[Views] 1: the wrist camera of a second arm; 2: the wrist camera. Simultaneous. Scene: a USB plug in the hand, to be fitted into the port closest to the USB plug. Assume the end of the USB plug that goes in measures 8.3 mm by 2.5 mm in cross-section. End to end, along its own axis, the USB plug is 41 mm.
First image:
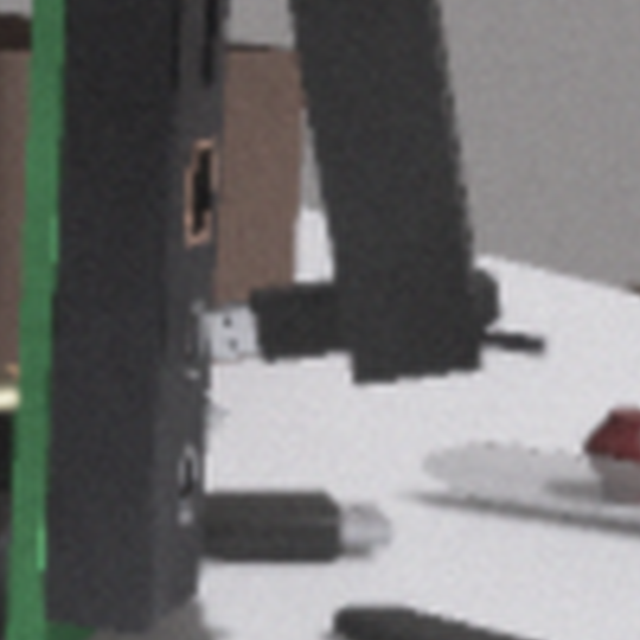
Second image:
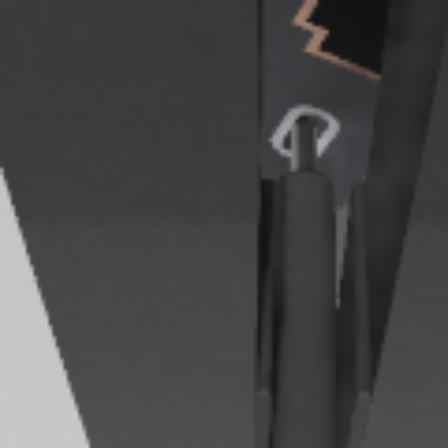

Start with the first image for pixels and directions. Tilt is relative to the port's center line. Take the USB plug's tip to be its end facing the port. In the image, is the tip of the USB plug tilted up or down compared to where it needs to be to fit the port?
down
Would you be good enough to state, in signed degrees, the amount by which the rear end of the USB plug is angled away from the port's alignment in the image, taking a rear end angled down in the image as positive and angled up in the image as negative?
-13°
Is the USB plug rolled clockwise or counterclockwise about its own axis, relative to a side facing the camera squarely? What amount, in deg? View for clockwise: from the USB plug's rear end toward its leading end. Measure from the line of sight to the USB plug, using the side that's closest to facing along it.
Can't tell exactly from this view: probably between 11 degrees clockwise and 40 degrees counterclockwise. I'd look again from closer, or from another side.
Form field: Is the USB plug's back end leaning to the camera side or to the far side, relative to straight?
The back end leans 9° to the far side.
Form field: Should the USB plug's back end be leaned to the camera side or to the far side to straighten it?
The back end should be leaned 9° to the camera side.
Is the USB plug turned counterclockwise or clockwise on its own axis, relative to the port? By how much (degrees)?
counterclockwise, 17 degrees
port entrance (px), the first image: (194,339)
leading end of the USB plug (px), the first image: (207,332)
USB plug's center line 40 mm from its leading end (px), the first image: (489,297)
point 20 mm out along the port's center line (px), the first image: (330,354)
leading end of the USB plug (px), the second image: (303,145)
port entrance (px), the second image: (304,134)
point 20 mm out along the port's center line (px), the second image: (250,309)
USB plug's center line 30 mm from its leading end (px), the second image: (302,420)
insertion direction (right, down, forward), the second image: [0.27, -0.93, 0.26]
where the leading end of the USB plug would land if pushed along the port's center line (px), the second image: (308,129)
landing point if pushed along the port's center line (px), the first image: (194,331)
